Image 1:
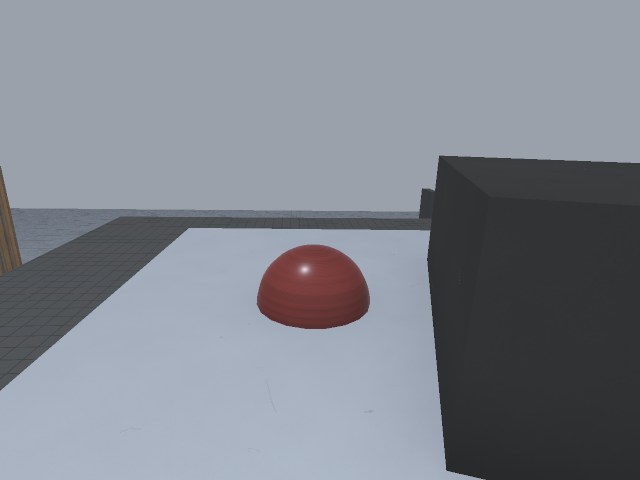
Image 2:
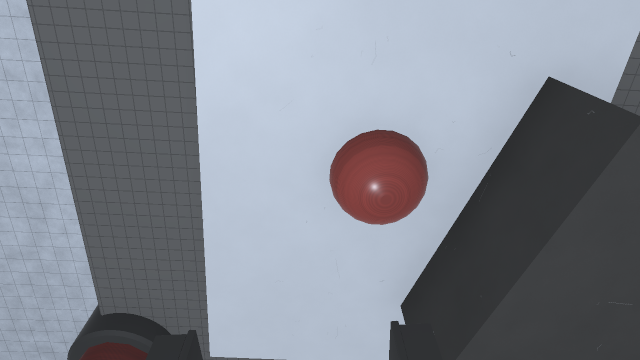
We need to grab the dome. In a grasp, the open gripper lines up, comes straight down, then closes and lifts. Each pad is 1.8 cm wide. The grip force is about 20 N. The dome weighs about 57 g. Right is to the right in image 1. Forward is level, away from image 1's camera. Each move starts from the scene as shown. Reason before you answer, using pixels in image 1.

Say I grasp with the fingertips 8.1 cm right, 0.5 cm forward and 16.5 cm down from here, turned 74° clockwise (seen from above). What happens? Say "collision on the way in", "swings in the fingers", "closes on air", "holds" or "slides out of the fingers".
Open fingertips: (328, 250) and (372, 276)
Their height above the table: 1.6 cm
Way in: a finger hits the dome at (361, 273).
Answer: collision on the way in

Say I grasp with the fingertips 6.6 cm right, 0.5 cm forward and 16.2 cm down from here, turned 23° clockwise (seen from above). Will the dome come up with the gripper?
Open fingertips: (287, 253) and (368, 261)
Their height above the table: 1.9 cm
Way in: clear.
The fingers overlap it by 1.0 cm from their tips.
They meet a corner or a slope.
That's too steep for friction to hold.
Answer: No
